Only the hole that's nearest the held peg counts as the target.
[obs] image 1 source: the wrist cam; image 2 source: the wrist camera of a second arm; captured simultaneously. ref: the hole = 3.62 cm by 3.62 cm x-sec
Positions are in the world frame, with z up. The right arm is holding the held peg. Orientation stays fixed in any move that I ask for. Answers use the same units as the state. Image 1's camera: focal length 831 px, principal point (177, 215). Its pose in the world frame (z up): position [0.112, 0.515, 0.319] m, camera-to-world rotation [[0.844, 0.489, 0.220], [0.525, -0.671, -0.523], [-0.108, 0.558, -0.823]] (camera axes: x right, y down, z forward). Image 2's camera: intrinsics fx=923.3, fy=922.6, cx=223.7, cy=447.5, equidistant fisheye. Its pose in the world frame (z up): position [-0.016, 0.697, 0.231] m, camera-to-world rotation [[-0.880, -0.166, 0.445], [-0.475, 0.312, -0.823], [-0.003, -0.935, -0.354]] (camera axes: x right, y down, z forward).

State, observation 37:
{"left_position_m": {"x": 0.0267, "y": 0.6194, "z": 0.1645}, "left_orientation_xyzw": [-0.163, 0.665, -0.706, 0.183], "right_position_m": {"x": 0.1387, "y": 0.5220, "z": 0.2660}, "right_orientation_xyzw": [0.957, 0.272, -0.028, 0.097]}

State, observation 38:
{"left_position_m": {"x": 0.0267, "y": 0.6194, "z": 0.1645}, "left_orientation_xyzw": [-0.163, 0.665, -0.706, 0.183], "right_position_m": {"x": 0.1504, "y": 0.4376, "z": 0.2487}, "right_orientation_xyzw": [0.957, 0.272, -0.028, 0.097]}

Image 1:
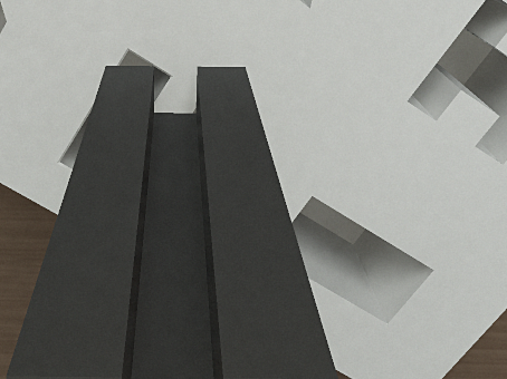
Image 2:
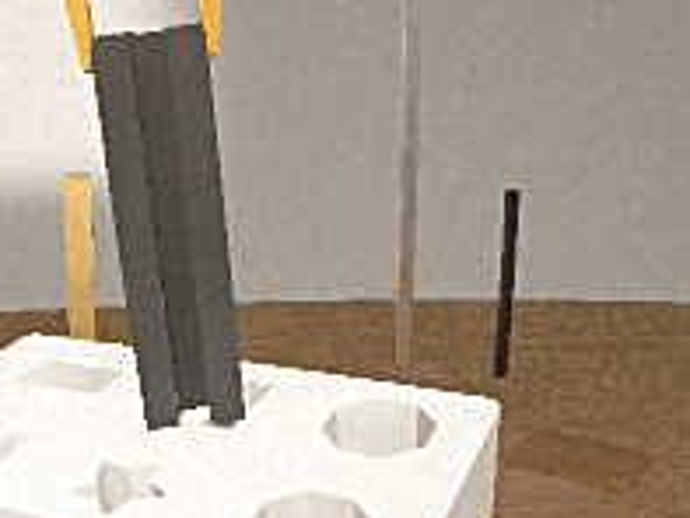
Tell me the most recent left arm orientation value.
[-0.163, 0.665, -0.706, 0.183]

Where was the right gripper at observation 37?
{"x": 0.1387, "y": 0.5220, "z": 0.2660}
